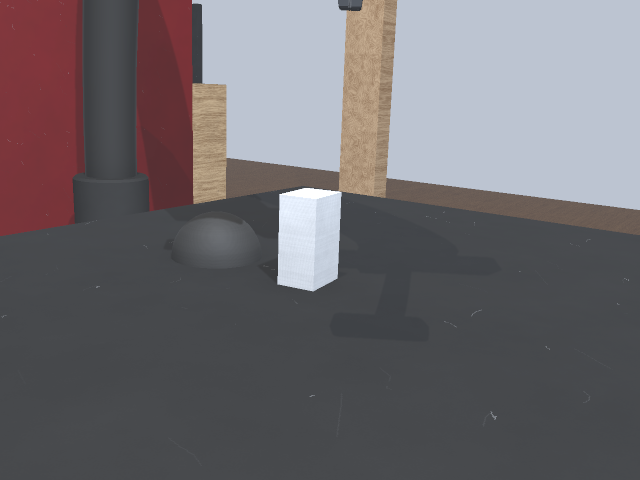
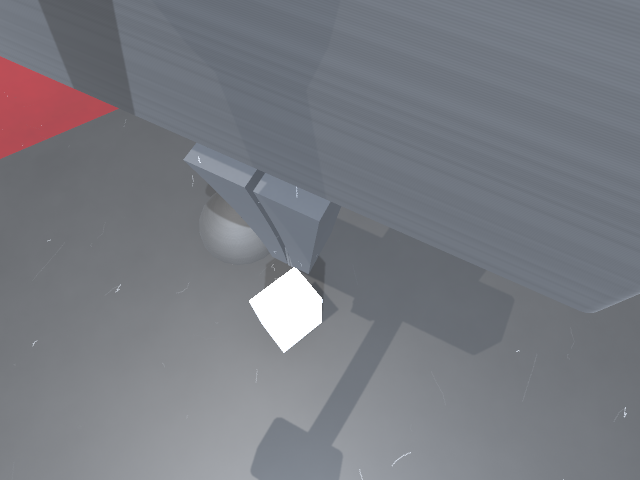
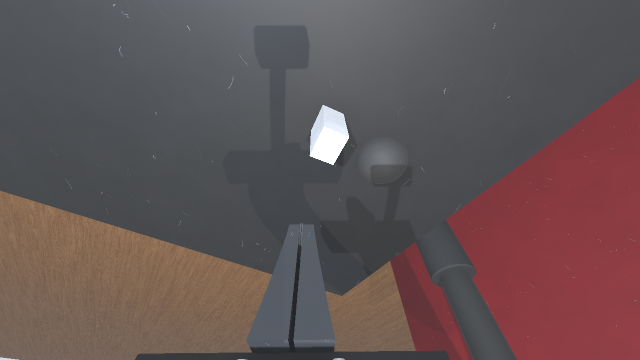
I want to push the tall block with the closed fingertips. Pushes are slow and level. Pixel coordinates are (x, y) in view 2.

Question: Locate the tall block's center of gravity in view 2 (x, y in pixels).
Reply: (289, 312)
